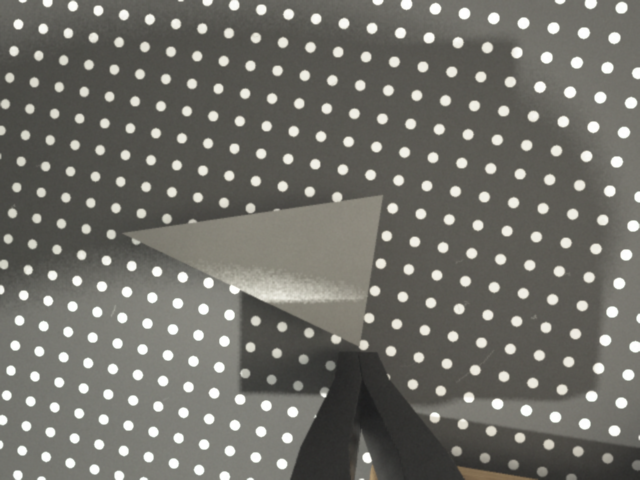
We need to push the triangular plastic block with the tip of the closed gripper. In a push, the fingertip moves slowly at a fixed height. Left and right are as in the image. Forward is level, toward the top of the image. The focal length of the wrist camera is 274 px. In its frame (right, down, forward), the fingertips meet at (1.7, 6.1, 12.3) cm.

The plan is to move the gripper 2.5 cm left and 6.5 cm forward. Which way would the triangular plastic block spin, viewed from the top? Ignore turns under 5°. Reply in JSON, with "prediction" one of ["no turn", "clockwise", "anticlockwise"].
{"prediction": "anticlockwise"}
